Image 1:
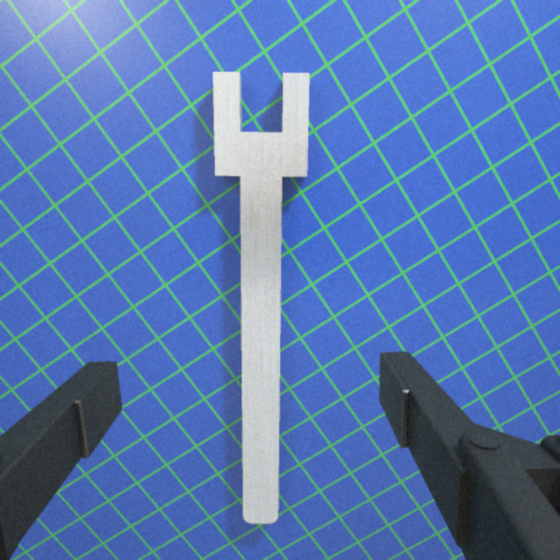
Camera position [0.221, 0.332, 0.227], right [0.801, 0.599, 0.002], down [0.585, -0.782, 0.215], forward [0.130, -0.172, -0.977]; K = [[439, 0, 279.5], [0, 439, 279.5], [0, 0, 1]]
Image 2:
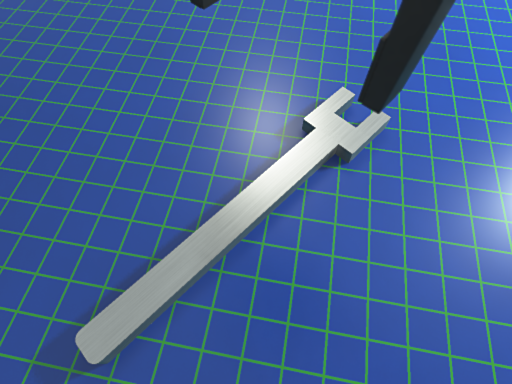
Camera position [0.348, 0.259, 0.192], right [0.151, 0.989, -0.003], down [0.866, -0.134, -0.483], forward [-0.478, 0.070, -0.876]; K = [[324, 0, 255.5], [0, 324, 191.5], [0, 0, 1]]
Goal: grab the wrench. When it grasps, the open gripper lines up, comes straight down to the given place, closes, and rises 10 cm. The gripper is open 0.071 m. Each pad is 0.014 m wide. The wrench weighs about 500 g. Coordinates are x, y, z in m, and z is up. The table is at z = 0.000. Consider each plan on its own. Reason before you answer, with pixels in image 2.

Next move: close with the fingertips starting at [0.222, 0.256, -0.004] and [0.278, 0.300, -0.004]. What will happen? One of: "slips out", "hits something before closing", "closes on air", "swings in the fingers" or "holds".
Open fingertips: [226, 173] and [303, 236]
Their height above the table: -0.004 m
Way in: a finger hits the table at [231, 163].
Answer: hits something before closing

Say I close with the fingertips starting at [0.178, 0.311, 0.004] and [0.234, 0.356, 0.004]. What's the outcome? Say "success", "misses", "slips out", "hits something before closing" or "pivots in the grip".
Open fingertips: [290, 110] and [369, 161]
Their height above the table: 0.004 m
Way in: clear.
The fingers overlap it by 0.008 m from their tips.
Width at the pads: 0.043 m
Once gripped, the pads press on it head-on.
Weight: about 500 g
Center of mass: [264, 195], 0.068 m horizontally from the middle of where it's gripped
That's more twist than the pads can resist.
Answer: pivots in the grip

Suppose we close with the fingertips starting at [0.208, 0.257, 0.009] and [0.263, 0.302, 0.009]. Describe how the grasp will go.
Open fingertips: [224, 145] and [303, 206]
Their height above the table: 0.009 m
Way in: clear.
The fingers overlap it by 0.003 m from their tips.
Width at the pads: 0.020 m
Once gripped, the pads press on it head-on.
Weight: about 500 g
Center of mass: [264, 195], 0.009 m horizontally from the middle of where it's gripped
The pads can hold that.
Answer: It's held firmly, and lifts cleanly.

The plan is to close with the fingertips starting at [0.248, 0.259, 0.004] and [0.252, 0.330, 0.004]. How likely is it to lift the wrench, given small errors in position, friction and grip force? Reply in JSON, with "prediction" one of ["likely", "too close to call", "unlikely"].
Open fingertips: [233, 198] and [340, 189]
Their height above the table: 0.004 m
Way in: a finger hits the wrench at [231, 202].
Answer: {"prediction": "unlikely"}

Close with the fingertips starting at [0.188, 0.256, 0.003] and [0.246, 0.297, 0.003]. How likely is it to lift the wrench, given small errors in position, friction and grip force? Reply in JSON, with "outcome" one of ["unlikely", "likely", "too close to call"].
Open fingertips: [220, 129] and [289, 188]
Their height above the table: 0.003 m
Way in: a finger hits the wrench at [284, 190].
Answer: {"outcome": "unlikely"}

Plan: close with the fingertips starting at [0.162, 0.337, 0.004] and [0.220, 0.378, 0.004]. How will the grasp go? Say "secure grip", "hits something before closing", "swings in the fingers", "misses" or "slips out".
Open fingertips: [318, 91] and [393, 142]
Their height above the table: 0.004 m
Way in: clear.
The fingers overlap it by 0.007 m from their tips.
Width at the pads: 0.043 m
Once gripped, the pads press on it head-on.
Weight: about 500 g
Center of mass: [264, 195], 0.098 m horizontally from the middle of where it's gripped
That's more twist than the pads can resist.
Answer: swings in the fingers
